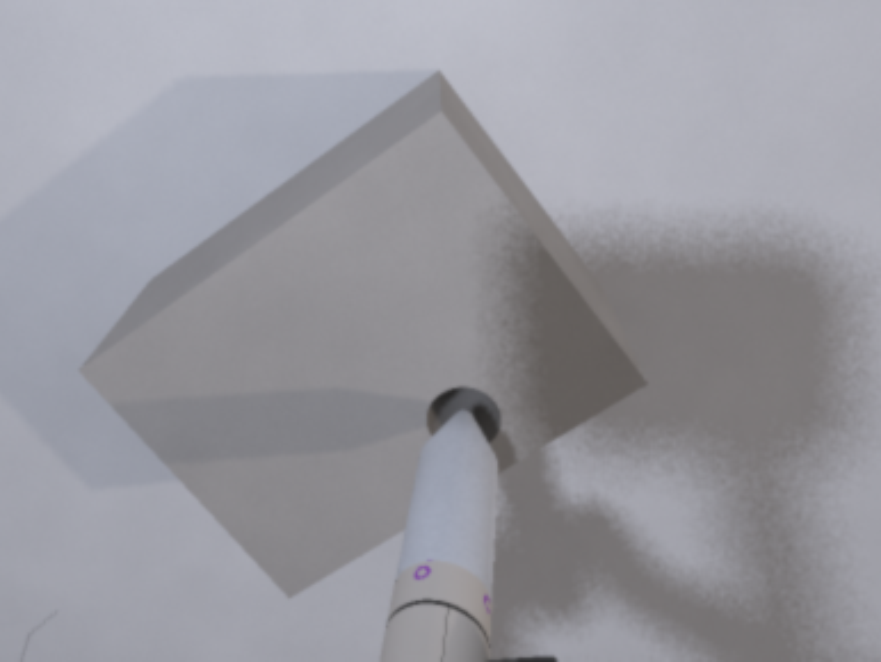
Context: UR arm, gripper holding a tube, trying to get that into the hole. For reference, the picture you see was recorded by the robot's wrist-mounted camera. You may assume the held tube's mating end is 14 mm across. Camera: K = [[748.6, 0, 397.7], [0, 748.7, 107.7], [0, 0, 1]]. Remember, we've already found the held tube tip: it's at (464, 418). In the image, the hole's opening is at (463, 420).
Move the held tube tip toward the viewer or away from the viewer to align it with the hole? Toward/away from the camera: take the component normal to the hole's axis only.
Away

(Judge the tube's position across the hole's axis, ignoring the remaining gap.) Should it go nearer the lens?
No

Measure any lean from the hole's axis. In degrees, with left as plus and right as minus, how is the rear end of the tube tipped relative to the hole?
+7°

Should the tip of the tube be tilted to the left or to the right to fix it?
The tip should be tilted to the left.

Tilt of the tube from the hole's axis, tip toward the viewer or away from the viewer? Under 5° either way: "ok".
ok

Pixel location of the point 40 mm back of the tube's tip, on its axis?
(441, 603)

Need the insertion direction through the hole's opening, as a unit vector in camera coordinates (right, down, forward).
[0.04, -0.24, 0.97]

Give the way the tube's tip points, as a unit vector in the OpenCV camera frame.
[0.16, -0.26, 0.95]

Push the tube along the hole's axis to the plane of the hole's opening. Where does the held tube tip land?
(463, 410)

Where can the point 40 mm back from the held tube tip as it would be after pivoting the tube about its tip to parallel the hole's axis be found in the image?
(475, 599)

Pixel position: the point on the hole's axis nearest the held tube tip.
(464, 427)

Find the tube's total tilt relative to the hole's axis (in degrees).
7°
